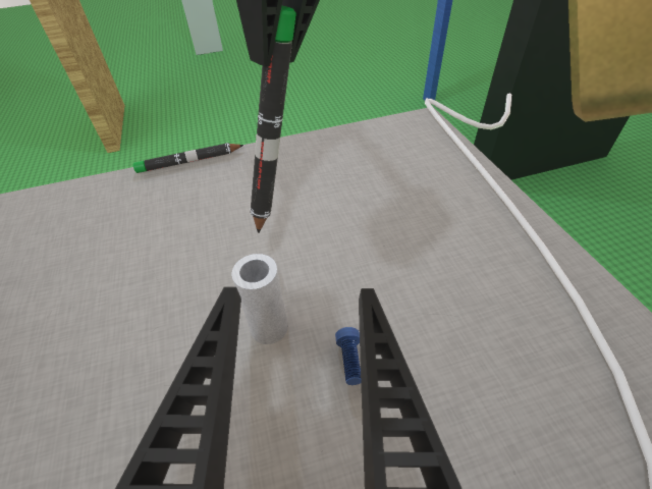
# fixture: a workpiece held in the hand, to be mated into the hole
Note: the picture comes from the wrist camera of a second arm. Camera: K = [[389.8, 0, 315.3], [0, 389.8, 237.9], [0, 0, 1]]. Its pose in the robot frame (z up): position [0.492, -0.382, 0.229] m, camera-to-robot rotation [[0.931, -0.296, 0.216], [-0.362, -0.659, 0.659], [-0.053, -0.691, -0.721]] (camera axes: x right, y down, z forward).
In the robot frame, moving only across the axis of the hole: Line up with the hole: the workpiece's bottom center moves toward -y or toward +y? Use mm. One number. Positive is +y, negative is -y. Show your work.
Move to the right ≈ -7.2 mm, along [1.00, -0.09, 0.00]
Move away from the viewer ≈ -12.8 mm, along [0.09, 1.00, 0.00]
y: -7.2 × -0.09 + -12.8 × 1.0 = -12.2 mm
=> -12.2
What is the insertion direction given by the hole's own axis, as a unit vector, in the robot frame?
[0.00, 0.00, -1.00]
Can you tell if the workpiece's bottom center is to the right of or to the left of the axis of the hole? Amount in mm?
7.2 mm right
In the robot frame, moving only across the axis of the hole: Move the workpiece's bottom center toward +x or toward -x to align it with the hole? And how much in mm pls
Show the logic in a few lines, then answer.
Move to the right ≈ -7.2 mm, along [1.00, -0.09, 0.00]
Move away from the viewer ≈ -12.8 mm, along [0.09, 1.00, 0.00]
x: -7.2 × 1.0 + -12.8 × 0.09 = -8.4 mm
=> 8.4 mm -x
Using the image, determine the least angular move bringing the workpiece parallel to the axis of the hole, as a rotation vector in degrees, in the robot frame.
[1, -14, 0]
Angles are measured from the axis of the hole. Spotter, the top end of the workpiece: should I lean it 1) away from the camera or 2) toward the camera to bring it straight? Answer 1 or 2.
2
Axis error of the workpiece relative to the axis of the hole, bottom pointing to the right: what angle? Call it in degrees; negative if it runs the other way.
-14
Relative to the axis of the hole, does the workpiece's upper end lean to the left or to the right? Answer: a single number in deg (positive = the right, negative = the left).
14
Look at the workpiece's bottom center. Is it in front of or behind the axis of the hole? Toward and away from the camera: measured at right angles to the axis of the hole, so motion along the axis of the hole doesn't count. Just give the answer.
behind
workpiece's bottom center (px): (258, 232)
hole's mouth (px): (254, 270)
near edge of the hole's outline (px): (257, 282)
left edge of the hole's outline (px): (239, 274)
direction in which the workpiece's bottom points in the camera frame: [-0.17, 0.76, 0.63]
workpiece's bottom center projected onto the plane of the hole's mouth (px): (262, 251)
